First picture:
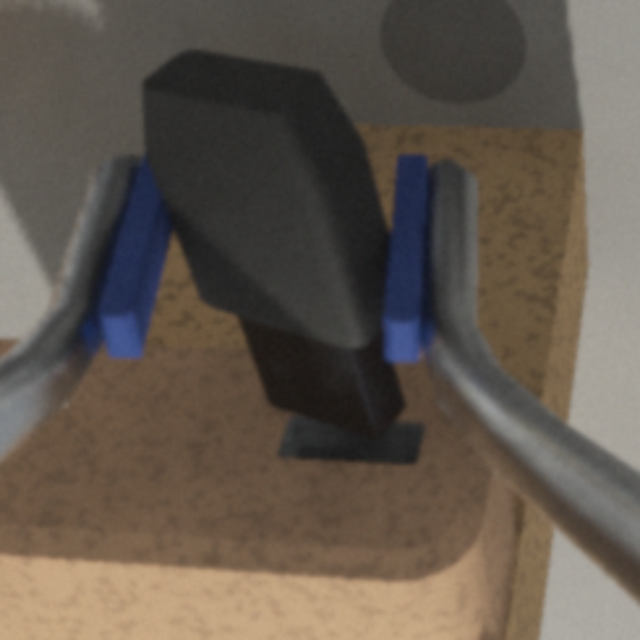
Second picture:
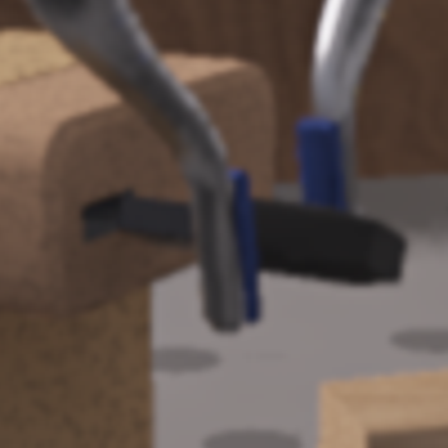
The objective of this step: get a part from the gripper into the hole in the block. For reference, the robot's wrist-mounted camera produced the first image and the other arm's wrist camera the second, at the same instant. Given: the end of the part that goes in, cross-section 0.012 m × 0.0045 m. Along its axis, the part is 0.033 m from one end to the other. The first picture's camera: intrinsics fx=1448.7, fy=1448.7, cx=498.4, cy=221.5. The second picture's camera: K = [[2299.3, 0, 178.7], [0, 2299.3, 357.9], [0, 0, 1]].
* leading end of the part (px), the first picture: [337, 407]
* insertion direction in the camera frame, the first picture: [0.07, 0.77, 0.63]

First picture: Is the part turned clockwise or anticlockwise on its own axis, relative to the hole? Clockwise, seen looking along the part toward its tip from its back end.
clockwise

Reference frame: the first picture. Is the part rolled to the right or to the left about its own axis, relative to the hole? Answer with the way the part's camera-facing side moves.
left
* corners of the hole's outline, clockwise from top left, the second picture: [81, 205], [133, 186], [134, 224], [82, 245]
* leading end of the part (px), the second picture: [136, 220]

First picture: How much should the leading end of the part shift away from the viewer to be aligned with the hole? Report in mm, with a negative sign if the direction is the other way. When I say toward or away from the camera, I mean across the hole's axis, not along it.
-0.6

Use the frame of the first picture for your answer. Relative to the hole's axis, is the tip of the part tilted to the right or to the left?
right

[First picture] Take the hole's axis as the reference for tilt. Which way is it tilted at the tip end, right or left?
right

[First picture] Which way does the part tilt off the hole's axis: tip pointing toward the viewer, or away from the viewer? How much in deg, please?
4° toward
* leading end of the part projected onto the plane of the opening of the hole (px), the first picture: [343, 436]
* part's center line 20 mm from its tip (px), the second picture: [286, 239]
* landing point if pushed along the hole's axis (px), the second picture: [111, 216]
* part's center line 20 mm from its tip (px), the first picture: [277, 223]
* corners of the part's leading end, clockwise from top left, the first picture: [298, 373], [408, 407], [379, 443], [268, 407]
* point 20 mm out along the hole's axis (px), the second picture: [249, 233]

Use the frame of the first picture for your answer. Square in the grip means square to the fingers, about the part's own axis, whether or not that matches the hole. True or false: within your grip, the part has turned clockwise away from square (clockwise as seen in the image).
True

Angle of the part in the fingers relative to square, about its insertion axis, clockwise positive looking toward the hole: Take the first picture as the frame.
+31°
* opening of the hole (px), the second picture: [108, 215]
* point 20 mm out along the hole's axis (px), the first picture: [318, 267]
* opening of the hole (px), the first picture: [351, 440]
